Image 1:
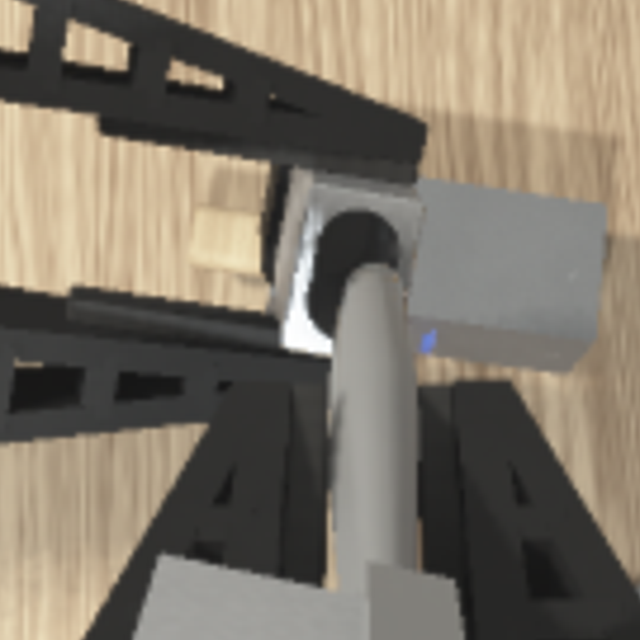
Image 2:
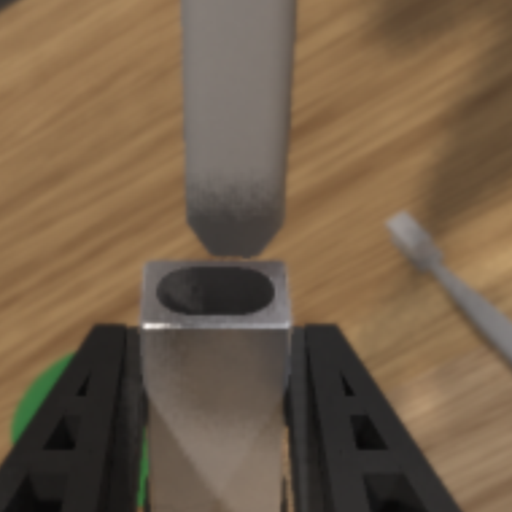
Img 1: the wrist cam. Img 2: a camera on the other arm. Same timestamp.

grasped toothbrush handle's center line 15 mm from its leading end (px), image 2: [236, 131]
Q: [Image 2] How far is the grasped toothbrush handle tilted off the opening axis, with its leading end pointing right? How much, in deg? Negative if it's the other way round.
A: 0
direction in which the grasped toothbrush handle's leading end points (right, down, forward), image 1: [0.00, -0.19, 0.98]
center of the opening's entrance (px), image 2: [215, 290]
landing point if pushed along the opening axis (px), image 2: [234, 281]
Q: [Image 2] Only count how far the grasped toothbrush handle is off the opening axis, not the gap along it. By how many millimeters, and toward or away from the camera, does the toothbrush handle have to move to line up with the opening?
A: 1.5 mm toward the camera.
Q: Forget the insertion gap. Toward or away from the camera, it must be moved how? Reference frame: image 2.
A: Toward the camera
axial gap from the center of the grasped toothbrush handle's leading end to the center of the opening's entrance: 4.7 mm
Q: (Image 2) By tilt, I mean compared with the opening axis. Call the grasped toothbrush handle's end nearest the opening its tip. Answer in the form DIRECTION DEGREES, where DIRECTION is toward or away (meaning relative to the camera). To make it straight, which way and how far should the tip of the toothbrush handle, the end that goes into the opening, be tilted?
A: toward 3
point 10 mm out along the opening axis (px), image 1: [359, 297]
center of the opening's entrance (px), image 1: [352, 276]
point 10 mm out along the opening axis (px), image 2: [215, 215]
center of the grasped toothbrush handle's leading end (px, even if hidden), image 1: [367, 310]
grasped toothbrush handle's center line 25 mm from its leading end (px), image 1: [370, 374]
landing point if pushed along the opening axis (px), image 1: [364, 299]
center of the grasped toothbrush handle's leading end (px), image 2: [234, 247]
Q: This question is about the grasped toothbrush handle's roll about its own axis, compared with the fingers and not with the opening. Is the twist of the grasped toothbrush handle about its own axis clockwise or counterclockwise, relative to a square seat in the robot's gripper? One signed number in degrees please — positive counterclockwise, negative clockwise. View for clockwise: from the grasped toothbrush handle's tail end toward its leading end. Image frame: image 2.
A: -13
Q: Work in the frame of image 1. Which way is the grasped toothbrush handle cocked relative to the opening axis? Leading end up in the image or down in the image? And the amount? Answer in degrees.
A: 1 deg down
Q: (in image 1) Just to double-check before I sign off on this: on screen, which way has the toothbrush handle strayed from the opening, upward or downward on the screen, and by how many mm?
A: Downward, 2.2 mm
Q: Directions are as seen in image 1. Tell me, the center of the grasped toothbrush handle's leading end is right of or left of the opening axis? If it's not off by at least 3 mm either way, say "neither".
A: neither
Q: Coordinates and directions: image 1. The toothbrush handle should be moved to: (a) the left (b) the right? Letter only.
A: a
